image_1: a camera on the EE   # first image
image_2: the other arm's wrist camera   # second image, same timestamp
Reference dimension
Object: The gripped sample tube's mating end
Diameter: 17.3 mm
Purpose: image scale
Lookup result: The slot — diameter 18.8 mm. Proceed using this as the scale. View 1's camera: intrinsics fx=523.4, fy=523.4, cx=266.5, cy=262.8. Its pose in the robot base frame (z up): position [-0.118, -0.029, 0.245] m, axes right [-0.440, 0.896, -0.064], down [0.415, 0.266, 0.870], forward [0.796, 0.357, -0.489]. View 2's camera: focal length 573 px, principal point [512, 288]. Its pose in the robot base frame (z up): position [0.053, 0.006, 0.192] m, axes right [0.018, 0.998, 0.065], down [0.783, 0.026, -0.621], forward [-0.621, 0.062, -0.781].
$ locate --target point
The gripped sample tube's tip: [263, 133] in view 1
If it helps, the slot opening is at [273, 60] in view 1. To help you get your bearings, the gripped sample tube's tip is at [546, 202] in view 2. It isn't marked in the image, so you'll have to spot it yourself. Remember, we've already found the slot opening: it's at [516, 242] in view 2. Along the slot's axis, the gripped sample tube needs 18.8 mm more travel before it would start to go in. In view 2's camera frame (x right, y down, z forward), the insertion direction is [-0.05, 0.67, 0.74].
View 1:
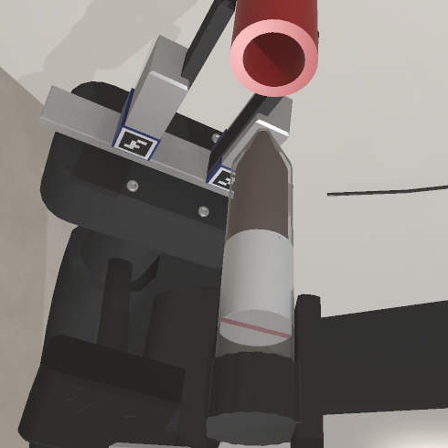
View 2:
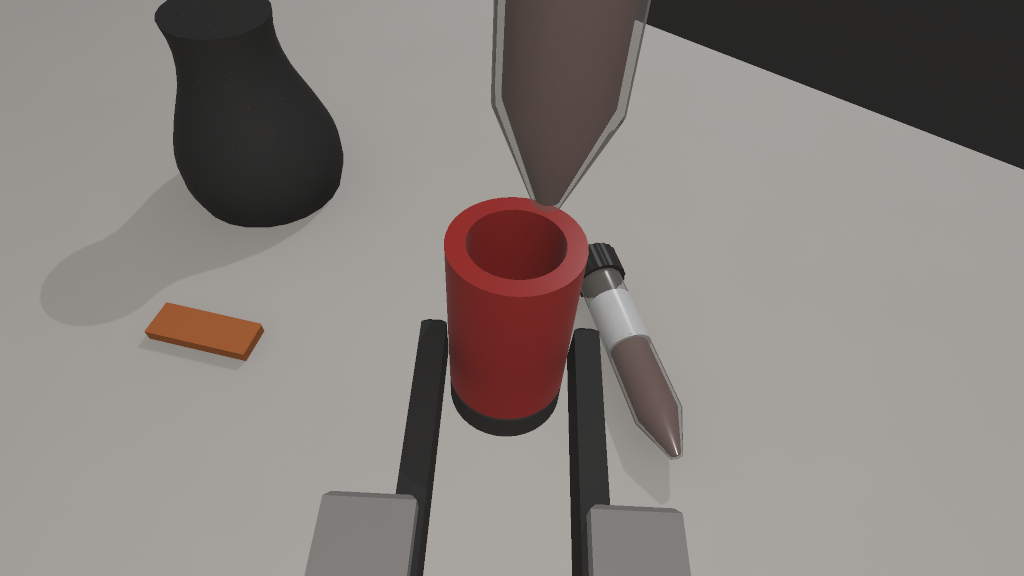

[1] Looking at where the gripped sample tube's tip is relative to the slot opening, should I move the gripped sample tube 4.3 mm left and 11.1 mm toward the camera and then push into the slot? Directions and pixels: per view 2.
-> Not yet. That move goes the wrong way. Tilt the gripped sample tube's rear end 2 degrees toward the camera, pivoting on its tip. Move the gripped sample tube 4.3 mm left and 11.1 mm away from the camera. Then slide it straight in.
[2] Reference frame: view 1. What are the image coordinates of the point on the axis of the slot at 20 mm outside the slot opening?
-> [271, 105]
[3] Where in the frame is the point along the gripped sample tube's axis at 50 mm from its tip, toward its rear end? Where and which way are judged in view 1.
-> [258, 270]
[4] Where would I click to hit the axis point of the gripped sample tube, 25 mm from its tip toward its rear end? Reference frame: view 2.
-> [568, 27]
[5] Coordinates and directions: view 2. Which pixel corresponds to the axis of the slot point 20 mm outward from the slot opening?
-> [524, 150]
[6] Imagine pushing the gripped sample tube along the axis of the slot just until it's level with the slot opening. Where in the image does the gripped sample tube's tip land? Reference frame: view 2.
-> [536, 289]
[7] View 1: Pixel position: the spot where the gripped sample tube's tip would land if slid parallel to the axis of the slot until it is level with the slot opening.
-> [266, 92]
